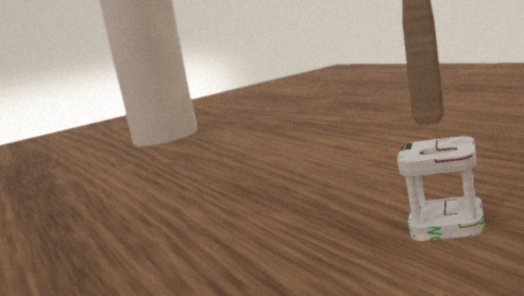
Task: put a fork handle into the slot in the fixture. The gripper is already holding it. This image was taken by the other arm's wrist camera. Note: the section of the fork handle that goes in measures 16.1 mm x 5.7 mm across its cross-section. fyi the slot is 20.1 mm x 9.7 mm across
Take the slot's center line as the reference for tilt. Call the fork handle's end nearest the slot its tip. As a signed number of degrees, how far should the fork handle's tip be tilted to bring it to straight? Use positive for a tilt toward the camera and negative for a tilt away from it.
-19°

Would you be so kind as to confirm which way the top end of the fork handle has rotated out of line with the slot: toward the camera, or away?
Away

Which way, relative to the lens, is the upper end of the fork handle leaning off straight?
Away from the lens

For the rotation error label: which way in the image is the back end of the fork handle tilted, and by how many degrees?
Right, 2°

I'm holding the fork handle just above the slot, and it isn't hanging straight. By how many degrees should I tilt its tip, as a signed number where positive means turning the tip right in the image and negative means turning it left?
2°

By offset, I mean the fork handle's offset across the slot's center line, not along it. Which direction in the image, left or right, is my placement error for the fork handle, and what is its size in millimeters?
Left, 3 mm

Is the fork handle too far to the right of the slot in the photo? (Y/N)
N

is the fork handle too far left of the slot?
yes
